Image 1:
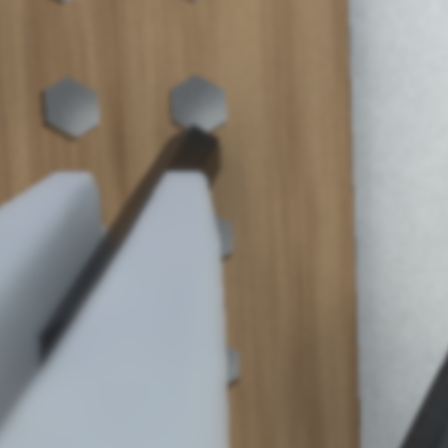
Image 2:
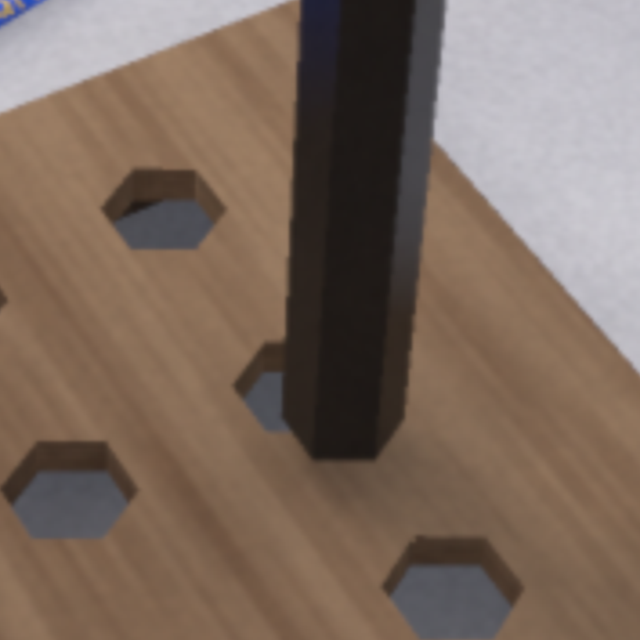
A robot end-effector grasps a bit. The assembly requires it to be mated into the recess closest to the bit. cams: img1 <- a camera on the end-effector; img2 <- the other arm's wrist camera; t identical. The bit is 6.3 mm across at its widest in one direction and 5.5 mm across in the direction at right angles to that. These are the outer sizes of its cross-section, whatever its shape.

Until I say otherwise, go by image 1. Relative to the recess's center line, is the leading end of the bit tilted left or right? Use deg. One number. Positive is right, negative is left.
0
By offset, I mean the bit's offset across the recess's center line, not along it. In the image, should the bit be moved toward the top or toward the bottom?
Top
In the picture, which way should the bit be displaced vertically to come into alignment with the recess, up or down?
Up
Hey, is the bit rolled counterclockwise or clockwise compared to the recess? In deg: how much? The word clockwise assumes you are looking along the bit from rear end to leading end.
1° clockwise
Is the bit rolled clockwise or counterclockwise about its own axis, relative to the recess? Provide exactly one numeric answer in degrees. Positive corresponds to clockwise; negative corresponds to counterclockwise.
1
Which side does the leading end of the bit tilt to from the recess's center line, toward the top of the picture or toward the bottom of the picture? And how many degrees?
0°
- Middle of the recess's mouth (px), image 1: (197, 107)
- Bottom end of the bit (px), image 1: (195, 152)
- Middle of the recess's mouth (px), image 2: (299, 386)
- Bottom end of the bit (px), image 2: (342, 422)
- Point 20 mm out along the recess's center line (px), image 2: (313, 121)
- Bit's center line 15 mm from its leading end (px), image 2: (356, 226)
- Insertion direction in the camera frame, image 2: [-0.01, 0.67, 0.74]
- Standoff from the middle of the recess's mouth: 2.0 mm
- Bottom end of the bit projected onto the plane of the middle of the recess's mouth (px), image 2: (340, 446)
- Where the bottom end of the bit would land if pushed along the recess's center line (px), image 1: (197, 148)
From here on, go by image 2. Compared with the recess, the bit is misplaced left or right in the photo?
Right
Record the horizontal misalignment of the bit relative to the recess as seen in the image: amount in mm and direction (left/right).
2.4 mm right
